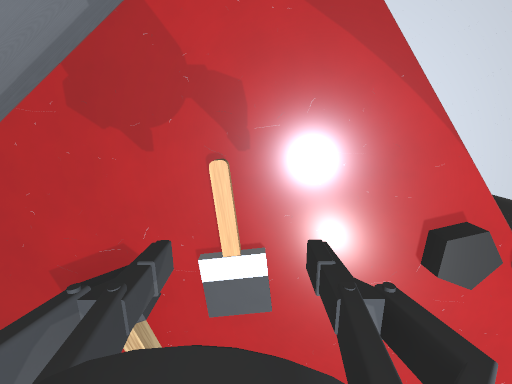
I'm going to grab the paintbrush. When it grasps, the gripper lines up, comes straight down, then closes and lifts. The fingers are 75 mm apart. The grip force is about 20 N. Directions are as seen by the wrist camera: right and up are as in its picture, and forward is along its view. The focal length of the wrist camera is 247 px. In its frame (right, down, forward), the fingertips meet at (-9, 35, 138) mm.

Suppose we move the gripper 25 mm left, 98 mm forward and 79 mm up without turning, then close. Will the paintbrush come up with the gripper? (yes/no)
no

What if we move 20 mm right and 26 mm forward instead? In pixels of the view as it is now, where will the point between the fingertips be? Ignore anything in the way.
(272, 244)
